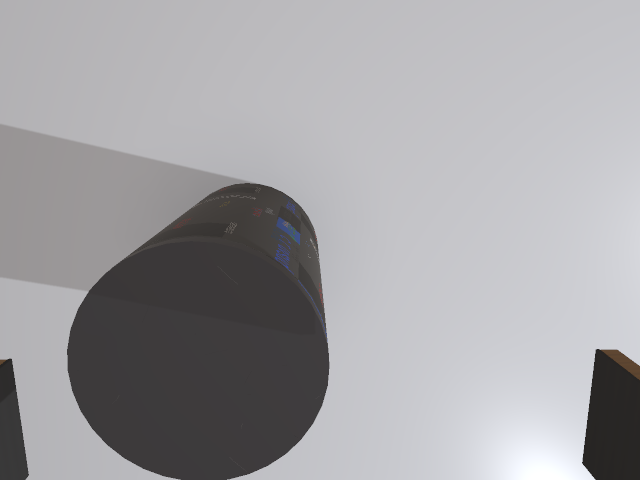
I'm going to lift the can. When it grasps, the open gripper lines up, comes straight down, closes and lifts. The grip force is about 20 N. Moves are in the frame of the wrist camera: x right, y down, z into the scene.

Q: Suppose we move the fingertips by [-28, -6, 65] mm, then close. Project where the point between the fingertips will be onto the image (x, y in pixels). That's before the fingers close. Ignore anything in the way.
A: [222, 324]

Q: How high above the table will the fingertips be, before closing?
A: 92 mm

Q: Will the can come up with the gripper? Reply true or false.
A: true
